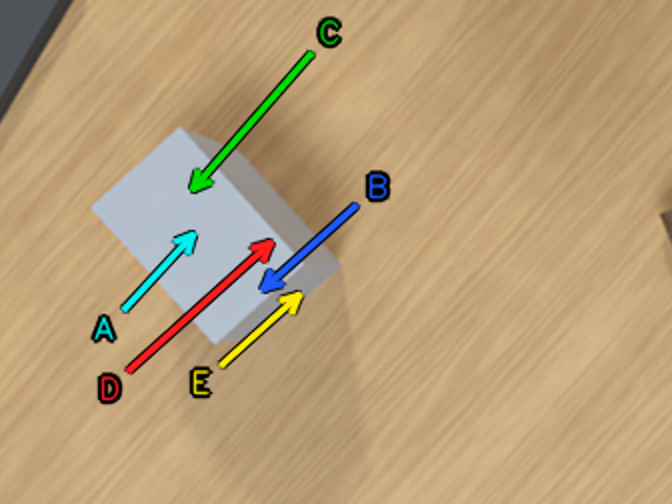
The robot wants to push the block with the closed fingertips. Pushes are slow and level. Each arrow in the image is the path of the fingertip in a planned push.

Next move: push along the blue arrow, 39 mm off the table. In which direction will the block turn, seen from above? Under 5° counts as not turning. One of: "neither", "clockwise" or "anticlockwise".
clockwise
